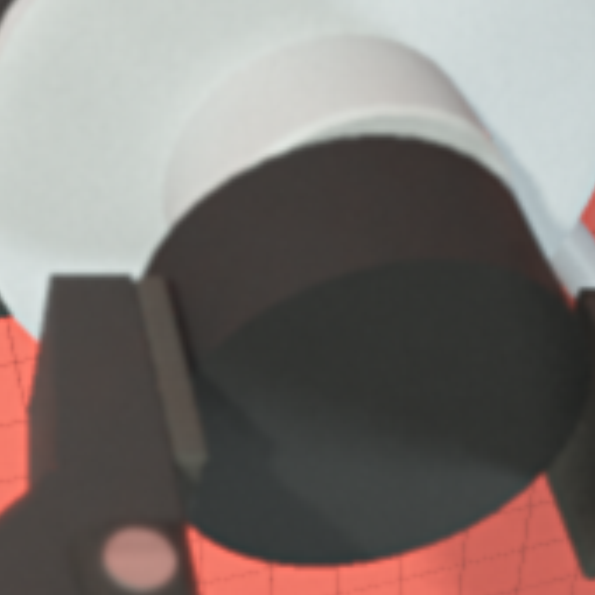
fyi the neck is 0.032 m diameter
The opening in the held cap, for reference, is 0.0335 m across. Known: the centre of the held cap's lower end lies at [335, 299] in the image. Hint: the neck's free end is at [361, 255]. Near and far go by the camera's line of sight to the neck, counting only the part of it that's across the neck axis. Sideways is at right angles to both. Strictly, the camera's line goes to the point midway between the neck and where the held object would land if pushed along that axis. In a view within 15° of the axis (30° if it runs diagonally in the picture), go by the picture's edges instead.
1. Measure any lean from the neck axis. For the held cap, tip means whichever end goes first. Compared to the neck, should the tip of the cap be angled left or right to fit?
Left.
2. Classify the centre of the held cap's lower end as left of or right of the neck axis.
Left
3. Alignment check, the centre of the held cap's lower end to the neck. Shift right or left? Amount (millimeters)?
4 mm right
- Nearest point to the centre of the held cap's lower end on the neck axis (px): [380, 294]
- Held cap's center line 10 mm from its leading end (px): [364, 381]
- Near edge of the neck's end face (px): [305, 137]
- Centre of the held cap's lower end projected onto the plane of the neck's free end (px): [317, 260]
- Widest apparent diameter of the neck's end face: 330 px
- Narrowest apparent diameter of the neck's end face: 242 px
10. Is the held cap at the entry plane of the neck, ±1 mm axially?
No
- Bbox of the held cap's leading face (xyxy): [130, 132, 531, 440]
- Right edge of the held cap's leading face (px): [526, 216]
